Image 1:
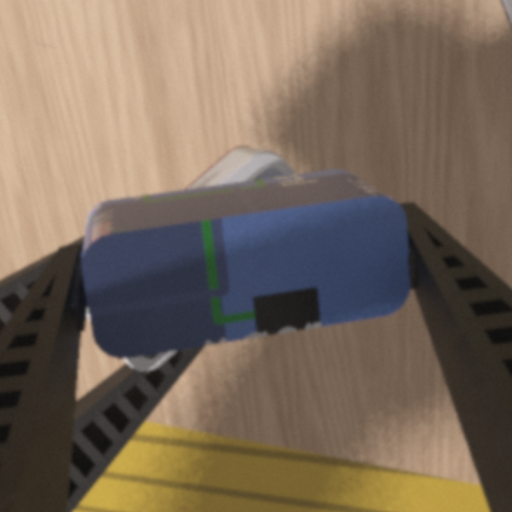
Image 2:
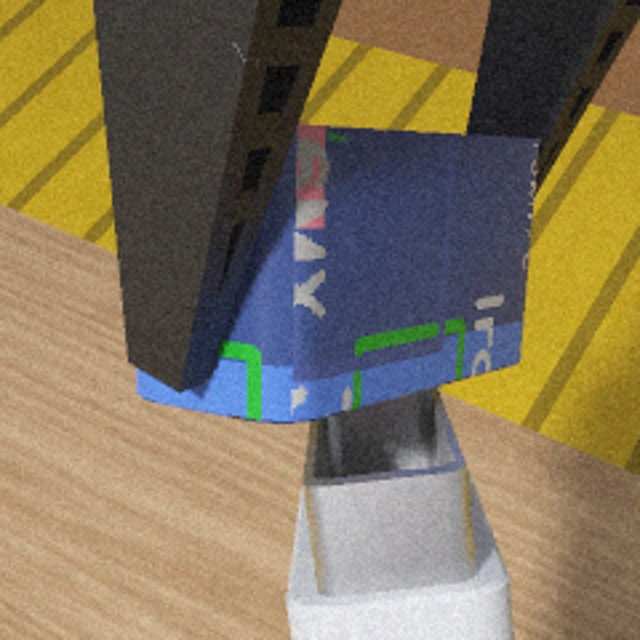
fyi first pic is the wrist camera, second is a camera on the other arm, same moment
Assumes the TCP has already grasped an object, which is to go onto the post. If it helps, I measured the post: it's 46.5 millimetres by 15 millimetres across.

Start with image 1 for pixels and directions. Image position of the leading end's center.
[229, 236]
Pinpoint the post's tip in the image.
[206, 269]
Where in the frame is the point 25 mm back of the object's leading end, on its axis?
[251, 275]
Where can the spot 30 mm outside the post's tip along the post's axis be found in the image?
[211, 300]
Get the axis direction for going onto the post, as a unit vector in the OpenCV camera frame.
[-0.07, -0.07, 1.00]
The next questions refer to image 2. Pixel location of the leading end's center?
[349, 376]
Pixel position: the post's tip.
[378, 425]
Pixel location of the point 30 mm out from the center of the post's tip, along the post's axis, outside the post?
[343, 120]
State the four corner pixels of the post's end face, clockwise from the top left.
[313, 393], [434, 380], [468, 470], [301, 489]
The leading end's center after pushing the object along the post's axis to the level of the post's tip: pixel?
[354, 414]
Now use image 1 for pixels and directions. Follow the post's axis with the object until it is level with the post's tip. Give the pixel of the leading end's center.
[228, 233]
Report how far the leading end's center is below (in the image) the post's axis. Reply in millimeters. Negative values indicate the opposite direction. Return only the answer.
-6.9
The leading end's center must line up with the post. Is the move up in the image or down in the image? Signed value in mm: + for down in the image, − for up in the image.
6.9
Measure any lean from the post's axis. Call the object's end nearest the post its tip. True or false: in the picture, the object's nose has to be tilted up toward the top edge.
False
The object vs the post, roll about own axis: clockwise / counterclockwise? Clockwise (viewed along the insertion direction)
clockwise
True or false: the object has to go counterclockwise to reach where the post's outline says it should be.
True.
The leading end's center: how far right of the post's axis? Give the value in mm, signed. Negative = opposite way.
4.2
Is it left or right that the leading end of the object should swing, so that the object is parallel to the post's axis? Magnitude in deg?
right, 5.3°
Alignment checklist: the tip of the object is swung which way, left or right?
left
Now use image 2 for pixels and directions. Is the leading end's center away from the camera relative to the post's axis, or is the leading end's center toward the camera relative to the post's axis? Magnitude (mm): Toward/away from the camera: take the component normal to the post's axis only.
away, 7.7 mm
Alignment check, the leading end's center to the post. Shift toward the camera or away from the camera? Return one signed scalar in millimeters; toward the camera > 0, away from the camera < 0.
7.7
